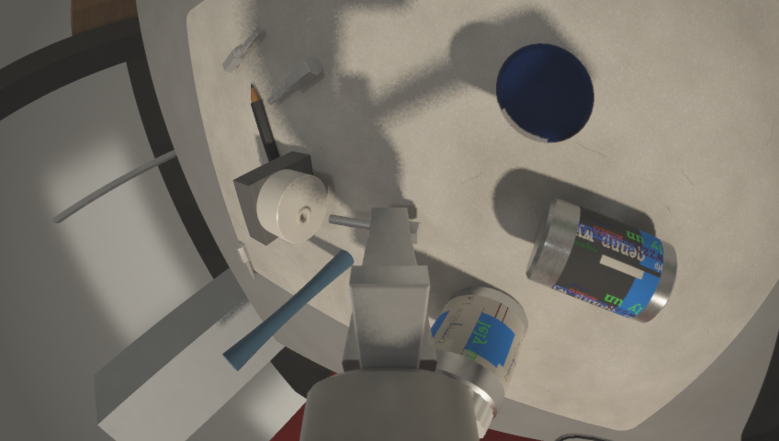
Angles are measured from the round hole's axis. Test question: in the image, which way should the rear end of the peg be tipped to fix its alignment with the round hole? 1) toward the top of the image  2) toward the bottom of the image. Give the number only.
2
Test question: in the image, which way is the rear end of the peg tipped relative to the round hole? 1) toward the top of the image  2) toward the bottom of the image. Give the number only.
1
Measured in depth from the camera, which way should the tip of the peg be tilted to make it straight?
Away from the camera
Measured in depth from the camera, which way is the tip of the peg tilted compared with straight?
Toward the camera
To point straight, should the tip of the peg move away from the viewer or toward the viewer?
away
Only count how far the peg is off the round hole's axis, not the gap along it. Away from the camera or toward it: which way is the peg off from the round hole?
away
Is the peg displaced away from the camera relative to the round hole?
Yes
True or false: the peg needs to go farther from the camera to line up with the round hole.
False
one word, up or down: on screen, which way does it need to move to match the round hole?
down
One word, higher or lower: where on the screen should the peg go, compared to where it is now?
lower
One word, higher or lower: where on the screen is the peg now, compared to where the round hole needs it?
higher
